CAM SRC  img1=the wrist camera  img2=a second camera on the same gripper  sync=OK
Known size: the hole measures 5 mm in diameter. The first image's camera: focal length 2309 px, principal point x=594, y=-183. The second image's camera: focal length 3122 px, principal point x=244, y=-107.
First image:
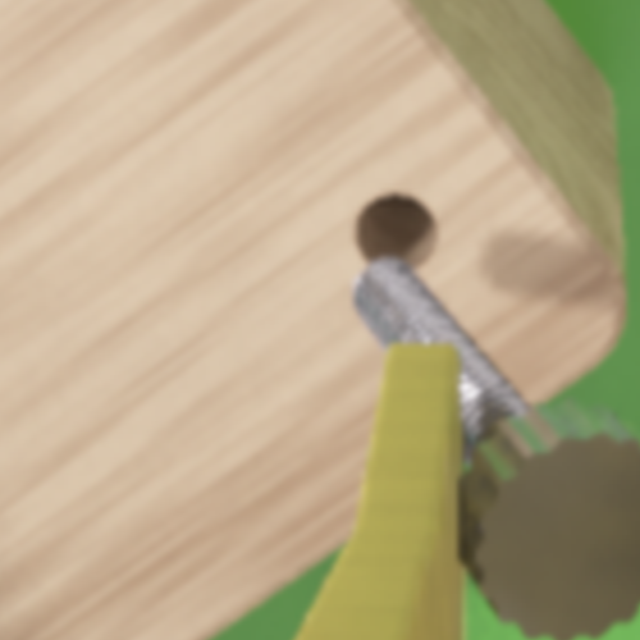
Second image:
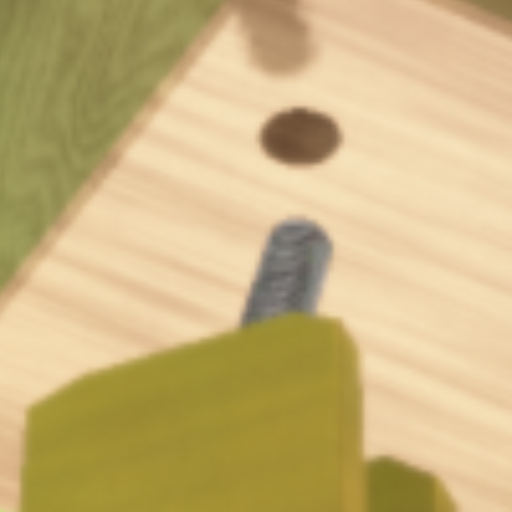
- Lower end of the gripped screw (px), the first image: x=384, y=291
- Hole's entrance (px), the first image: x=396, y=233
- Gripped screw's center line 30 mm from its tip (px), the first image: x=577, y=532
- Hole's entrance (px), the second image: x=300, y=137
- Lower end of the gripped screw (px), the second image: x=300, y=245
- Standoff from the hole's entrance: 8.7 mm
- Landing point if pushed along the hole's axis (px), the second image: x=301, y=137
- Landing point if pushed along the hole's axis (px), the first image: x=396, y=234

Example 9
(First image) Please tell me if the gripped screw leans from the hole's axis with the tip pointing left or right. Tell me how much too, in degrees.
Left, 20 degrees

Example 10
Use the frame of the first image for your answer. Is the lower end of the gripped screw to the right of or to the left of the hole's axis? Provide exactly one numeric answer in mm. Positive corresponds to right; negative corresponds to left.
0.0

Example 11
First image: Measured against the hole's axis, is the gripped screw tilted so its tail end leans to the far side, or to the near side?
Near side

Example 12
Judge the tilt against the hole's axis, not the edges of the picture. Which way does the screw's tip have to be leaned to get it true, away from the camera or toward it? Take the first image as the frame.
Toward

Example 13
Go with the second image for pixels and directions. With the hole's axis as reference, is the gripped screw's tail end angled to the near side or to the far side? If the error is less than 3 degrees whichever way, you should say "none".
Near side

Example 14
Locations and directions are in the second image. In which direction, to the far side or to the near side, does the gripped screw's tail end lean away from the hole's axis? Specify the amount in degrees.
Near side, 19 degrees
